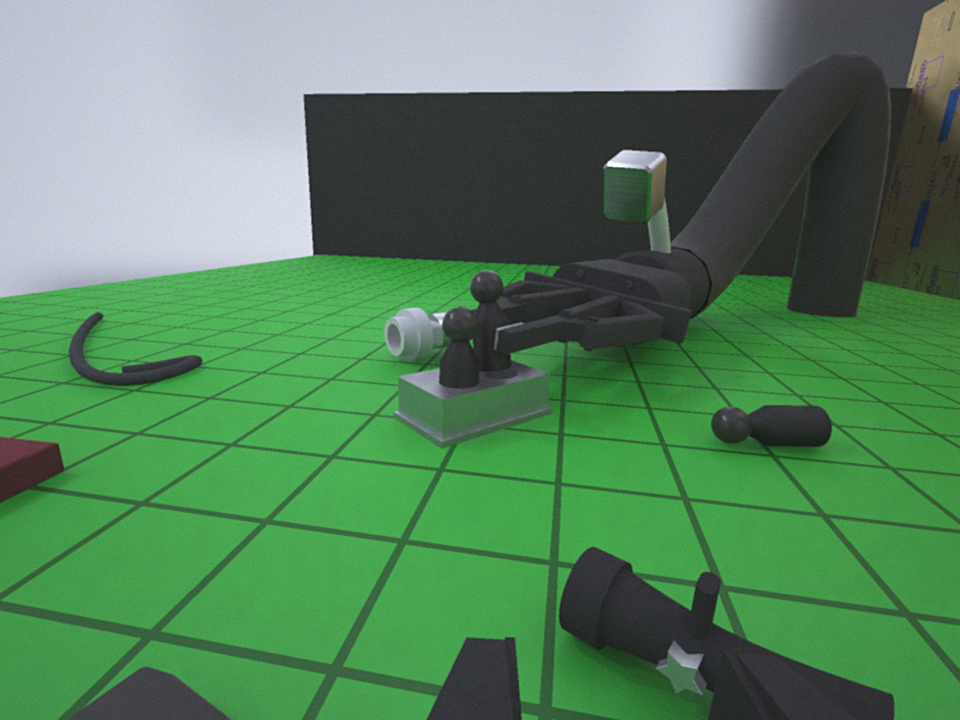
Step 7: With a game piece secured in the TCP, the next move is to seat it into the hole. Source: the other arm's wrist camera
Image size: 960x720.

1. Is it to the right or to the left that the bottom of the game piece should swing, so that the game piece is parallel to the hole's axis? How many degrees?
Left, 6.9°
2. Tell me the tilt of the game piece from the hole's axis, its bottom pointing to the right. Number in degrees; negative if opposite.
6.9
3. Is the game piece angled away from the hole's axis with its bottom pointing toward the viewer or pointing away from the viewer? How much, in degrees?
Toward, 5.0°
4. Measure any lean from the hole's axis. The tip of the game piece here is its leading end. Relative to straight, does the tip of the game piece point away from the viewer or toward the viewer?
toward
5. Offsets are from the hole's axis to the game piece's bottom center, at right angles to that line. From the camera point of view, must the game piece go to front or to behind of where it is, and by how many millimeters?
To front, 4.2 mm
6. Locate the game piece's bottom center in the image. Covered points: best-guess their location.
(493, 367)
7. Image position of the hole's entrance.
(498, 373)
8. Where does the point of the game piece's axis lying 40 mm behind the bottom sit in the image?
(486, 283)
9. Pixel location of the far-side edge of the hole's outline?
(498, 367)
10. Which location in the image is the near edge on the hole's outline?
(498, 379)
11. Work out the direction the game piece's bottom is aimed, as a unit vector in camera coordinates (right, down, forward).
[0.09, 0.98, 0.19]
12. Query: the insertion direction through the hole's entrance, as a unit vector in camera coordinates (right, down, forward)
[-0.03, 0.96, 0.28]
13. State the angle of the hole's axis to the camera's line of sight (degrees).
72.5°
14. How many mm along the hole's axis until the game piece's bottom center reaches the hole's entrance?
1.4 mm
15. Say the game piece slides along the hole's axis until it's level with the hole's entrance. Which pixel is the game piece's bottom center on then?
(493, 370)
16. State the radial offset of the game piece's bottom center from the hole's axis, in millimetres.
4.9 mm
